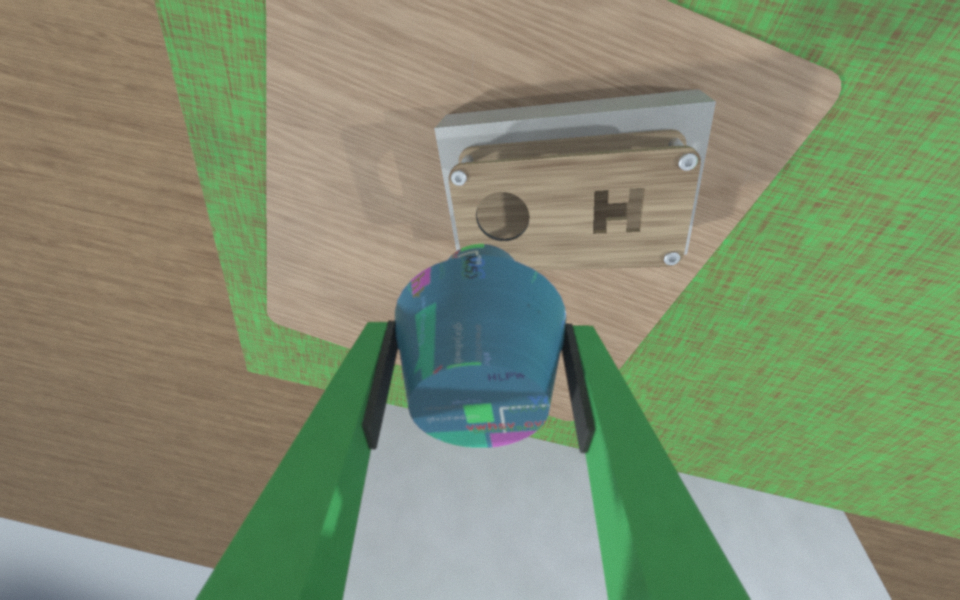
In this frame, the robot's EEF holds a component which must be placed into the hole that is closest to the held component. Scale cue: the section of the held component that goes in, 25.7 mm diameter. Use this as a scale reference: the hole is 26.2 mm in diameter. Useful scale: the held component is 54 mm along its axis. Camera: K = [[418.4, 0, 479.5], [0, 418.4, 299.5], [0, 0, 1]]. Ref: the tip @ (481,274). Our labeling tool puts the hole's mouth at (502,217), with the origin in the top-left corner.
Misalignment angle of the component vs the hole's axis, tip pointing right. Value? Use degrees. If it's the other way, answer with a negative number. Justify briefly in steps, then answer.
Tip at (481,274)
50 mm back along its center line: (479,398)
If it were straight, that would be at (451,388)
The difference has a component of 29.8 px right
At about 4.13 px/mm, that's 29.8 / 4.13 = 7.2 mm
Its rear end leans asin(7.2 / 50) = 8° that way, so its tip points left
Final answer: -8
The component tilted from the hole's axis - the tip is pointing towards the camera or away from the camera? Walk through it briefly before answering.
Tip at (481,274)
50 mm back along its center line: (479,398)
If it were straight, that would be at (451,388)
The difference has a component of 5.1 px away from the camera
At about 2.69 px/mm, that's 5.1 / 2.69 = 1.9 mm
Its rear end leans asin(1.9 / 50) = 2° that way, so its tip points towards the camera
Final answer: Towards
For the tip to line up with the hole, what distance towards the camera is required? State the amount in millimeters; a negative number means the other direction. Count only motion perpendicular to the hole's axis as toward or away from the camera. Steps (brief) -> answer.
Tip at (481,274), hole at (502,217)
Gap along the axis ≈ 68.8 mm
Pushed straight in, it lands at (502,193)
Its miss has a component of 23.5 px towards the camera
Scale that way ≈ 1.97 px/mm
Offset = 23.5 / 1.97 = 11.9 mm
Final answer: -11.9
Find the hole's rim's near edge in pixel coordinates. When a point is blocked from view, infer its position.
(508,192)
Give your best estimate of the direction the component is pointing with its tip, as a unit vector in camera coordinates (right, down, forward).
[0.01, -0.65, 0.76]
